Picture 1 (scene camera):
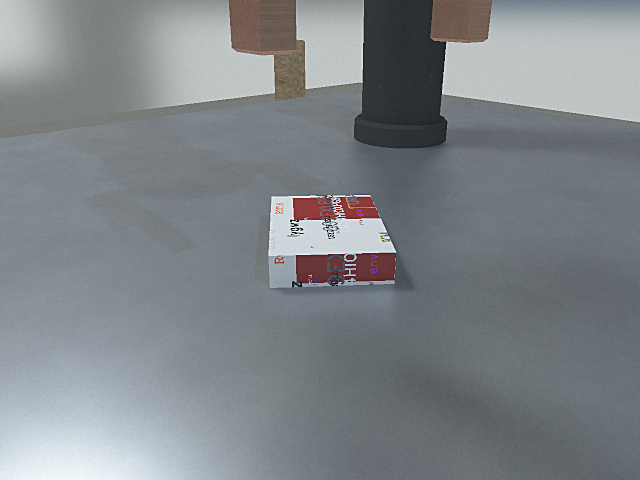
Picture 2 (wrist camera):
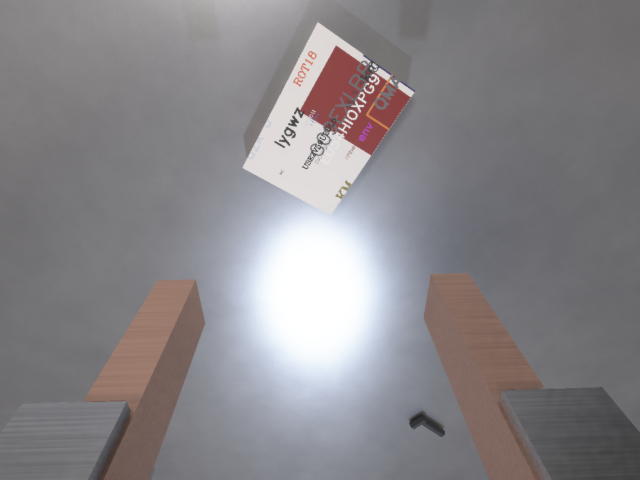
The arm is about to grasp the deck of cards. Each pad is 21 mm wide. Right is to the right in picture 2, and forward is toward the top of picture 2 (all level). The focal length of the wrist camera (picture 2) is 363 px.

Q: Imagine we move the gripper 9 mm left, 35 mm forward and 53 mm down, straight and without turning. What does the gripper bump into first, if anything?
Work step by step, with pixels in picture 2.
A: Path of the gripper's tip: (314, 297) to (292, 165)
Height above the table: 106 mm to 53 mm
Nothing is in the way.
Answer: Nothing

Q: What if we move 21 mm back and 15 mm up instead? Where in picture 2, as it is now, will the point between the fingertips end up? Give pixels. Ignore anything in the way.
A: (315, 367)

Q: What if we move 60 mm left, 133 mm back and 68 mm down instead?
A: (231, 385)

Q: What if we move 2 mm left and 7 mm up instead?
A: (310, 308)

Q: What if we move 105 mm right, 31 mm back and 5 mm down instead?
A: (550, 342)

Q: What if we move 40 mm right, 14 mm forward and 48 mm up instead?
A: (474, 371)

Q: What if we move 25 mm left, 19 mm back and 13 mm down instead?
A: (257, 314)

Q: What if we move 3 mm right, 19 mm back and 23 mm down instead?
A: (321, 297)

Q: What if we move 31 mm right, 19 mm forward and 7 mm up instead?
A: (405, 265)
